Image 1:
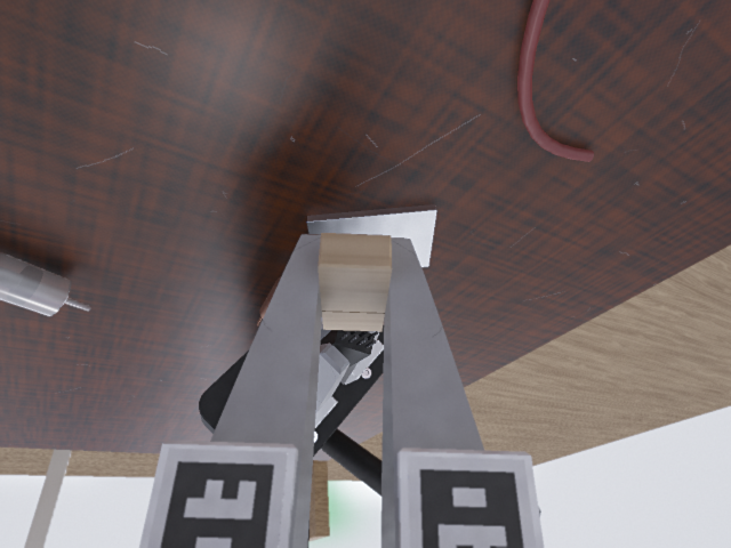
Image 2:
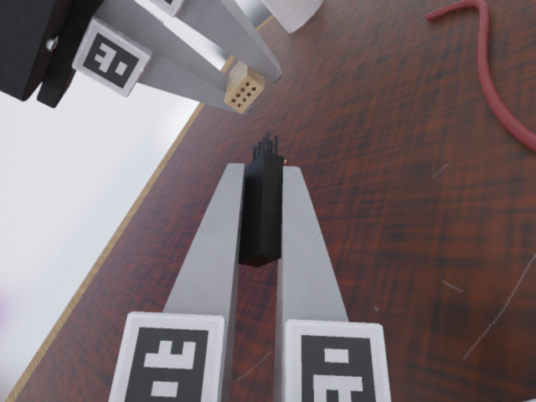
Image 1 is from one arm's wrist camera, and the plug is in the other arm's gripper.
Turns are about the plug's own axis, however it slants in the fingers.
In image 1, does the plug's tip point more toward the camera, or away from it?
toward
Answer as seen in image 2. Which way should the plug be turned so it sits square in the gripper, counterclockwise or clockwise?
counterclockwise
